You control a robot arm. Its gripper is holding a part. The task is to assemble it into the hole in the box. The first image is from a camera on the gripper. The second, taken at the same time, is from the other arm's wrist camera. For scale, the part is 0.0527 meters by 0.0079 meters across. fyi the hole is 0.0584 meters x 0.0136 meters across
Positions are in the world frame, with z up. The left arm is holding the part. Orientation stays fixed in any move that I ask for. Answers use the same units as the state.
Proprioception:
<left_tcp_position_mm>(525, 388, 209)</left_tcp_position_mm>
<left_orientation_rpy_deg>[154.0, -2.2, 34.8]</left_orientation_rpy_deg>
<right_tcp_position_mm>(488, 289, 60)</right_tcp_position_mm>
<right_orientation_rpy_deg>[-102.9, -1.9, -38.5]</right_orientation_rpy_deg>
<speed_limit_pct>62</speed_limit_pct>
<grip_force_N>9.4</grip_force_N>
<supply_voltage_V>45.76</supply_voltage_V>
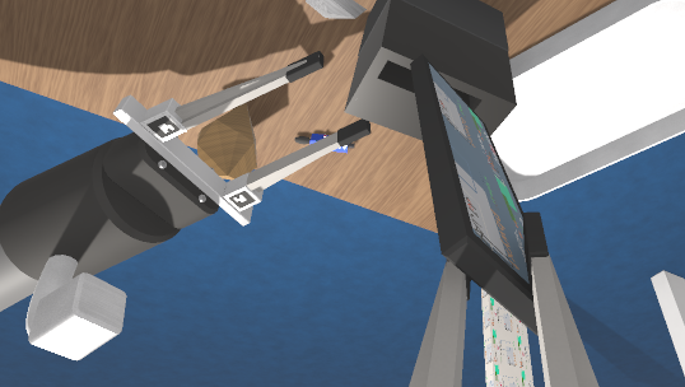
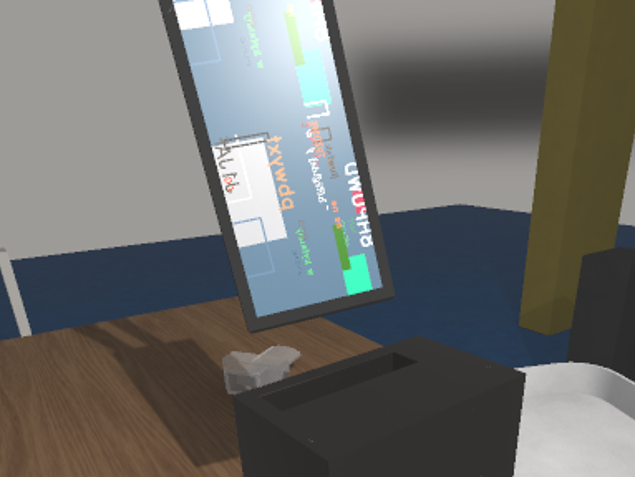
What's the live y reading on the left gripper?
388

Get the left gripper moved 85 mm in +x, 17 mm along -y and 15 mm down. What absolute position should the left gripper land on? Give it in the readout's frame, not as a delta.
(610, 371, 194)
